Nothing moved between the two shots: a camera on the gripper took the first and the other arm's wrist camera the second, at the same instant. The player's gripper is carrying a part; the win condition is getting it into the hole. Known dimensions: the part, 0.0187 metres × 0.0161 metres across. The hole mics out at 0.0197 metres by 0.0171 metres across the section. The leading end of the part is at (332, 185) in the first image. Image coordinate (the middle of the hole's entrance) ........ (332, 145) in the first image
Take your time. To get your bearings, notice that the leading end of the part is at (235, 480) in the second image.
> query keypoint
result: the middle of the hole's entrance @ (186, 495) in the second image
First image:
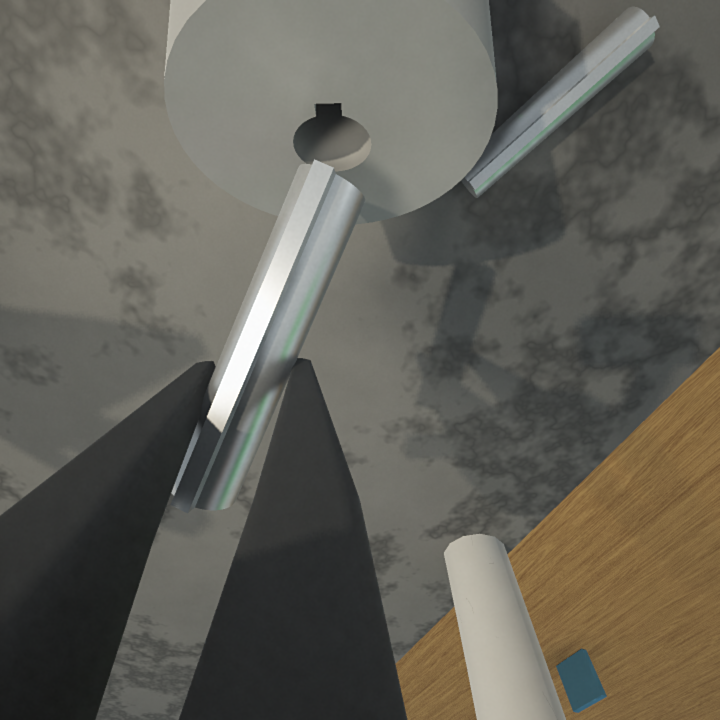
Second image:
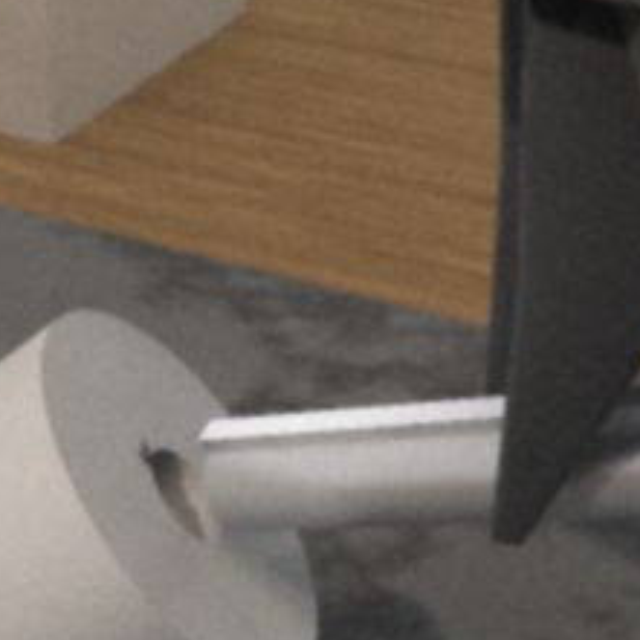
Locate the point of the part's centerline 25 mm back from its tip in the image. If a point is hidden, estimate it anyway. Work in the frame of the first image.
(288, 289)
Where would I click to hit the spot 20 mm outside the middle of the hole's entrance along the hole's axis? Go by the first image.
(333, 229)
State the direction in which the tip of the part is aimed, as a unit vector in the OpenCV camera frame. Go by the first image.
[0.41, -0.91, -0.08]
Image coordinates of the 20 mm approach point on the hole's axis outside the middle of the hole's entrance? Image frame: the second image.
(287, 429)
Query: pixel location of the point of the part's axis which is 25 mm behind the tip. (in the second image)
(371, 472)
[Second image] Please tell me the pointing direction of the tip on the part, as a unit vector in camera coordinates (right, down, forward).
[-0.75, 0.00, 0.66]
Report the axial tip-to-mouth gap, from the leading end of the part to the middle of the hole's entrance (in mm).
8
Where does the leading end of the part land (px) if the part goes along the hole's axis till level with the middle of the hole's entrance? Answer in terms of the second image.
(196, 506)
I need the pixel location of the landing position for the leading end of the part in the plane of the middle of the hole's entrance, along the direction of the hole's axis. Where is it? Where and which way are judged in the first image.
(332, 153)
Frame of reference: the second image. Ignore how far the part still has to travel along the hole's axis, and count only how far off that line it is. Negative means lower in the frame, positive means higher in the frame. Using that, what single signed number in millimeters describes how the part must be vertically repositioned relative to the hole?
+2 mm
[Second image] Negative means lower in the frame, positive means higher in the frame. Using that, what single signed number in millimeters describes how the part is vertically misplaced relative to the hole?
-2 mm
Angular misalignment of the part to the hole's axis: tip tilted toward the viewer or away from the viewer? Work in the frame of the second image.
Away
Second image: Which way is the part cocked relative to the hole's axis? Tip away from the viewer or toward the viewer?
Away
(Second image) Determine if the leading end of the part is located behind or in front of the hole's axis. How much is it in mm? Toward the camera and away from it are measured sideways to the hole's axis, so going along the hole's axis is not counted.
1 mm behind
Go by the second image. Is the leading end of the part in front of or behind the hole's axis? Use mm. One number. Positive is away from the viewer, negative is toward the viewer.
+1
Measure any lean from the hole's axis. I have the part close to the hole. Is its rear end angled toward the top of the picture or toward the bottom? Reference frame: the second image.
Bottom
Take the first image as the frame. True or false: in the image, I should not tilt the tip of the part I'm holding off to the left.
False
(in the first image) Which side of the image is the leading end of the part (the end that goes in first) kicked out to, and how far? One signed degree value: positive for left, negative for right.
-24.1°
